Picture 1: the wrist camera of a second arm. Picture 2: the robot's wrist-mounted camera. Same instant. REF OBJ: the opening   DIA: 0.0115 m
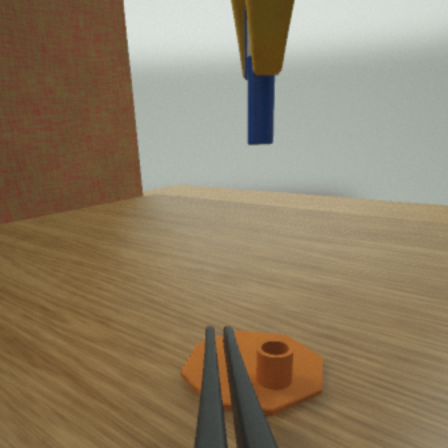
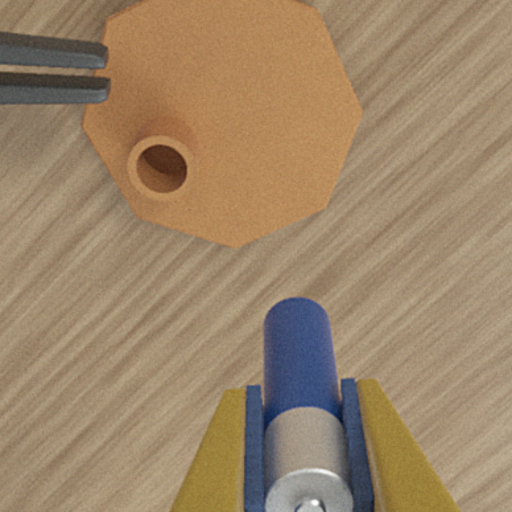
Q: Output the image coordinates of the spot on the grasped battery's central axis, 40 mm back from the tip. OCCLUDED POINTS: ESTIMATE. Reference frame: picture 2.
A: [308, 485]
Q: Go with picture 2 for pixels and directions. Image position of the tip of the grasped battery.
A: [296, 325]
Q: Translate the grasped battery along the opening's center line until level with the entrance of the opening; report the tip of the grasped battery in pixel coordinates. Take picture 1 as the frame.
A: [258, 318]
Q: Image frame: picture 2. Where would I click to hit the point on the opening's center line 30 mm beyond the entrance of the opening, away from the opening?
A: [148, 219]
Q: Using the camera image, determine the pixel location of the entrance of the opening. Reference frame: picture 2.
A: [161, 169]
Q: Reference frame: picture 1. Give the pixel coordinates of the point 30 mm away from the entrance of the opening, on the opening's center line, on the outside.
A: [277, 280]
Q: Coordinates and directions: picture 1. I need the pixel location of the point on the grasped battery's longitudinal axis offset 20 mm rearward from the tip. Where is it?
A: [261, 88]
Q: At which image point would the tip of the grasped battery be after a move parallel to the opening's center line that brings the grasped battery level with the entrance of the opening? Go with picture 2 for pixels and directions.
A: [284, 161]
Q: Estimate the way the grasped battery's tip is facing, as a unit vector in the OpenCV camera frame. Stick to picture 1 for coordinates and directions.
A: [0.04, 0.92, 0.39]
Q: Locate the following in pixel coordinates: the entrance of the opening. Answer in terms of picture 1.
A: [275, 347]
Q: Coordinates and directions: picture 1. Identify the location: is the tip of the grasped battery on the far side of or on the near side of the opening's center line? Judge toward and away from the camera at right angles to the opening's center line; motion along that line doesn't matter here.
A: Far side
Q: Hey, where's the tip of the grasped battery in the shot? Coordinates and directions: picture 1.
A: [260, 144]
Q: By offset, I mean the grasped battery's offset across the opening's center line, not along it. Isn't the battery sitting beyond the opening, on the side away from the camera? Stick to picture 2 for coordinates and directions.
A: No
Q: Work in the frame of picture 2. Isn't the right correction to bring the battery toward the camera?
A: No
